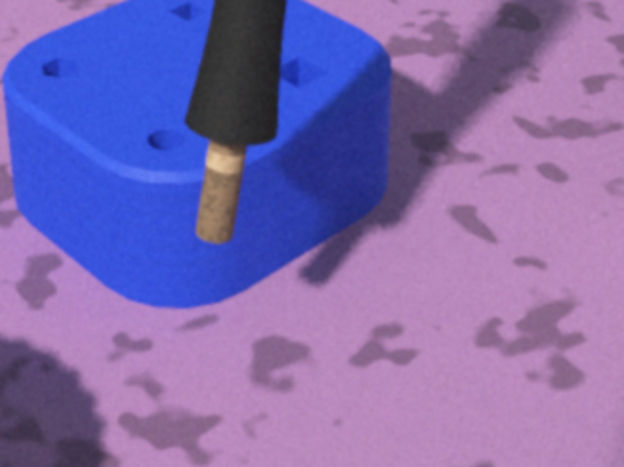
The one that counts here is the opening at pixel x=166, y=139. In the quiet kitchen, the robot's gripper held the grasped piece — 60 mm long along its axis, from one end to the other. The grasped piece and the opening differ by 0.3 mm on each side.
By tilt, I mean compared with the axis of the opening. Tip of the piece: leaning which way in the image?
Left

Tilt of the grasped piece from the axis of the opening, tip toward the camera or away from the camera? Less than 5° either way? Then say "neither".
Toward

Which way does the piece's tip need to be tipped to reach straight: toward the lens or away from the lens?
Away from the lens, by 11°.

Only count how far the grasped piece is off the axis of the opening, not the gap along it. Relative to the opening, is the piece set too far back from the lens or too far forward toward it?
Too far forward toward the lens, 21.9 mm.

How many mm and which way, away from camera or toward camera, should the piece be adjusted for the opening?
21.9 mm away from the camera.
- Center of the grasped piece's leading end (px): (214, 234)
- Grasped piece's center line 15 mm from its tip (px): (235, 97)
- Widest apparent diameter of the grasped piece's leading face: 38 px
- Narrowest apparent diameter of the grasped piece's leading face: 17 px
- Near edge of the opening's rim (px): (166, 149)
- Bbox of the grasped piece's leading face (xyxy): [195, 225, 232, 244]
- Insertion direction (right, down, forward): [0.02, 0.91, 0.42]
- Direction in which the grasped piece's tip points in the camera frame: [-0.14, 0.96, 0.23]
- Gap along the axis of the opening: 3.2 mm
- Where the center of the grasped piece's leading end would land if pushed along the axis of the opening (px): (214, 259)
